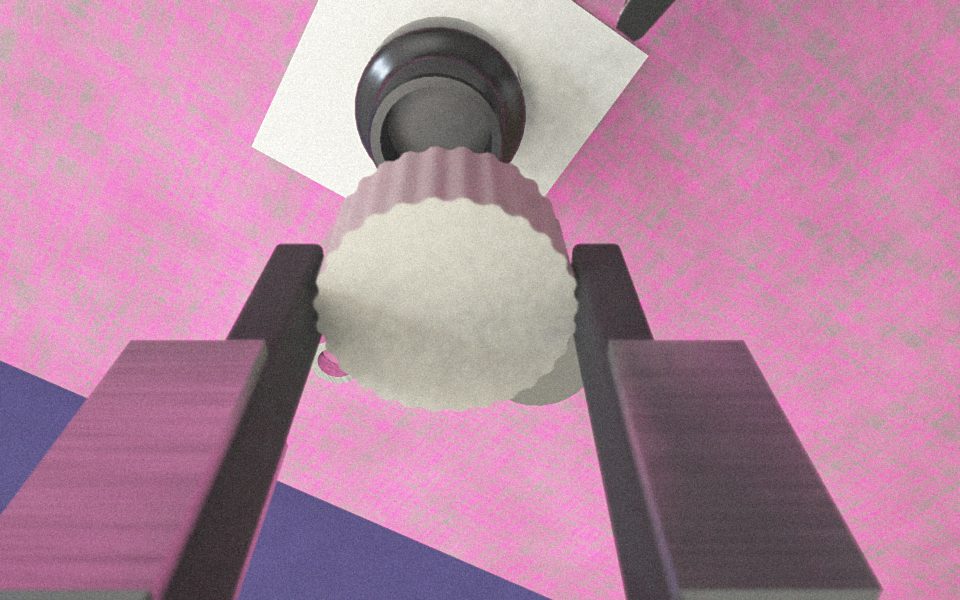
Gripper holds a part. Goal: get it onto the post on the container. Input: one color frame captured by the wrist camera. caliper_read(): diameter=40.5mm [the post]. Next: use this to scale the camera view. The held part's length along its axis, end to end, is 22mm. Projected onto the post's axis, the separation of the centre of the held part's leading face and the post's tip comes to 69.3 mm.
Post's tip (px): (436, 143)
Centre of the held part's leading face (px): (448, 255)
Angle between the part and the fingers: 2 degrees
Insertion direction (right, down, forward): [0.00, -0.55, 0.84]
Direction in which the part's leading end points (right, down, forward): [-0.03, -0.57, 0.82]
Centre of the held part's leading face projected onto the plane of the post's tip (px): (457, 140)
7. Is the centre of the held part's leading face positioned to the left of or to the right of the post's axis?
Right
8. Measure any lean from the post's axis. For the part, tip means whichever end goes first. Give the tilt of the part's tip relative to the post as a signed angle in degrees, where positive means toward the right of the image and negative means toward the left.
-2°
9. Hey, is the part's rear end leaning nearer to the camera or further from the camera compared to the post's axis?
Further
